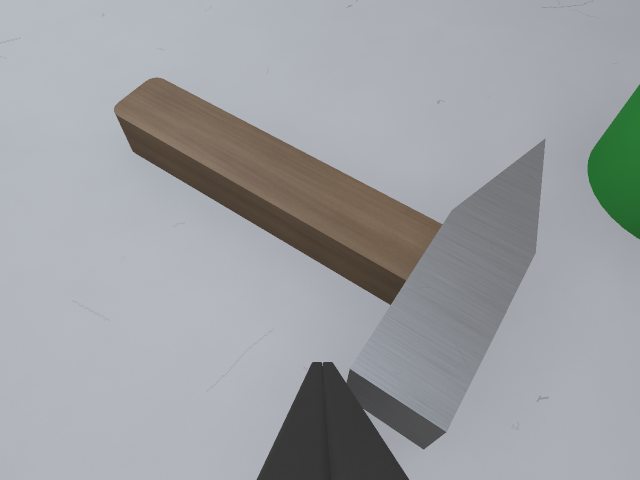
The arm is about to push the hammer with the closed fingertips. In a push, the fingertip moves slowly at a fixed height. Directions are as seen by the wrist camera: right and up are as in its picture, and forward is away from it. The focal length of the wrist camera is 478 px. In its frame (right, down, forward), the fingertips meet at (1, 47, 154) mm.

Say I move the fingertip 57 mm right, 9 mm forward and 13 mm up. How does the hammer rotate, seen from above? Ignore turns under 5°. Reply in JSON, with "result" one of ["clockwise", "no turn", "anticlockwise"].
{"result": "anticlockwise"}

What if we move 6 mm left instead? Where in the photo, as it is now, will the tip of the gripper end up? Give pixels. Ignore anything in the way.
(303, 384)

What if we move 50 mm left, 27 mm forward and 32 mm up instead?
(189, 280)

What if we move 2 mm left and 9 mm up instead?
(315, 356)
